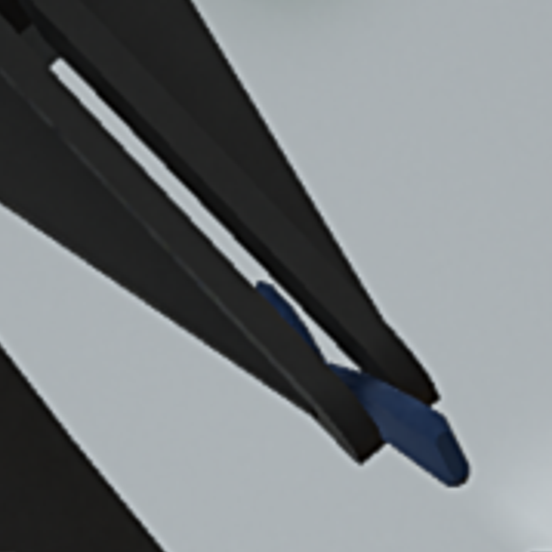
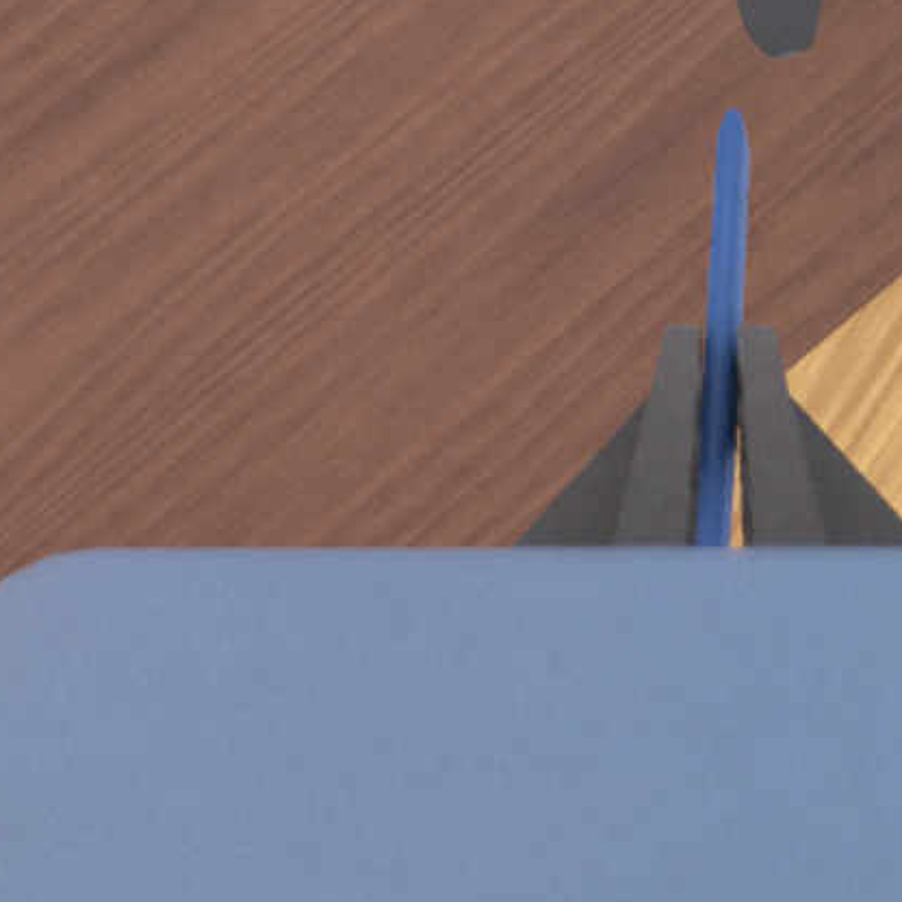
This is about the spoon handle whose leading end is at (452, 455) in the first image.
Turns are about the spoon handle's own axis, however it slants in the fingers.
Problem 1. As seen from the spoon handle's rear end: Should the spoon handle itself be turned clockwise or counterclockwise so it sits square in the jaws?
Clockwise
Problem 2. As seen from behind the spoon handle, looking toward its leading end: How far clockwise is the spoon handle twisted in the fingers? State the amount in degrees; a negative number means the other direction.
-11.6
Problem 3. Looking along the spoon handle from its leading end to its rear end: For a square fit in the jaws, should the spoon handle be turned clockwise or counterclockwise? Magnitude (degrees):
Counterclockwise, 11.6°
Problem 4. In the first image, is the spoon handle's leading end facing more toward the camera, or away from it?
Toward
